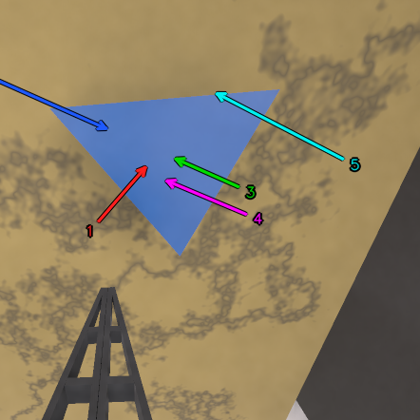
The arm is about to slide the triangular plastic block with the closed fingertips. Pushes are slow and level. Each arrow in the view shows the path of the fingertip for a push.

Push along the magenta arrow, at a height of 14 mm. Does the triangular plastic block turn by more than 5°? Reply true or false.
true
